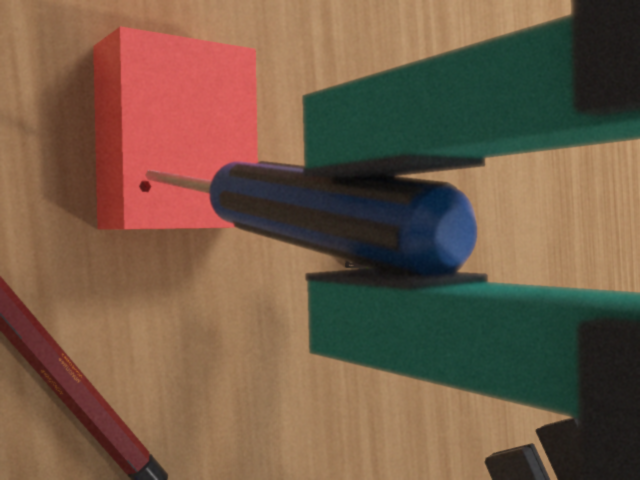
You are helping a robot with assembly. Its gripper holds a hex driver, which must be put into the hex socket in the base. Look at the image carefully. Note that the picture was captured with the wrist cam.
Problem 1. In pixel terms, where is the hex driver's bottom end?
(150, 175)

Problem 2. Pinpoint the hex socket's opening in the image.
(145, 186)

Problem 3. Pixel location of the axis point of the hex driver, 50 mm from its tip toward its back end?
(222, 189)

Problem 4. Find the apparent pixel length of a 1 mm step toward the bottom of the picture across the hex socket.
3.0

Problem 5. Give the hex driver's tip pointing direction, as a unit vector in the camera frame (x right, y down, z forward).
[-0.57, -0.15, 0.80]

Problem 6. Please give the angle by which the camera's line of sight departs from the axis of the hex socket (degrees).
22 degrees

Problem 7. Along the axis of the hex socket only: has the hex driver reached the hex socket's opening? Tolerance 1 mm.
no

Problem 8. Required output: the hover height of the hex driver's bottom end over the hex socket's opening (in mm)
9.8 mm

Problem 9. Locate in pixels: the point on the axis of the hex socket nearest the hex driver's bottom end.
(156, 184)

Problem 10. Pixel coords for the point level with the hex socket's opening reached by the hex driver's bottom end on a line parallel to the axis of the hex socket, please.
(138, 177)

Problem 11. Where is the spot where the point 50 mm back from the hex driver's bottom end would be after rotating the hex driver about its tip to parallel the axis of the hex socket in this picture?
(224, 160)

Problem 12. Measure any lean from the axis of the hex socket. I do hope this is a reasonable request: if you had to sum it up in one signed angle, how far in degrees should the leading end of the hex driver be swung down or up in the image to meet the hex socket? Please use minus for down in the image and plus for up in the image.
-8°

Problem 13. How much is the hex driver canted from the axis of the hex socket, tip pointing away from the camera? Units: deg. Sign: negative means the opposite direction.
2

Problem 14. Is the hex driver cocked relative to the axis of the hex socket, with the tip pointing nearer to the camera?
no

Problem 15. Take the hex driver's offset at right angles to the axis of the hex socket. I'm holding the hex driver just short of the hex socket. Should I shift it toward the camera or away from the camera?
I should shift it away from the camera.

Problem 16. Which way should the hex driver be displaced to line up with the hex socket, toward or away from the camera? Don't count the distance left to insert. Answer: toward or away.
away
